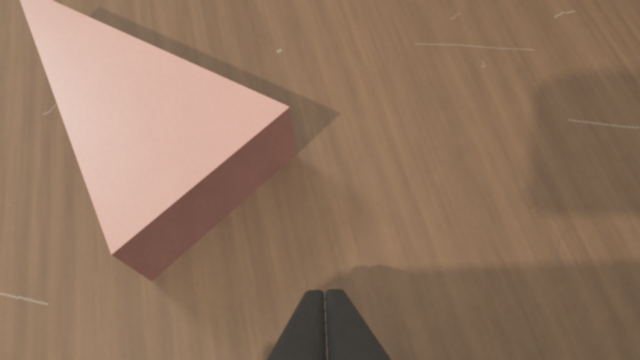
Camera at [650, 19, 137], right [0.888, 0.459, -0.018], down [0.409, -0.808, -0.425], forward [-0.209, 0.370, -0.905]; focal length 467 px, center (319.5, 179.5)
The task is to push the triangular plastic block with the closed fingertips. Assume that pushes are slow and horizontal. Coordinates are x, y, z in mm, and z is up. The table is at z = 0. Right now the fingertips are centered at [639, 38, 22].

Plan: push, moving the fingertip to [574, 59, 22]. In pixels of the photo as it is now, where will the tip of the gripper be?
[158, 129]

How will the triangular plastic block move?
It slides along with almost no turn.
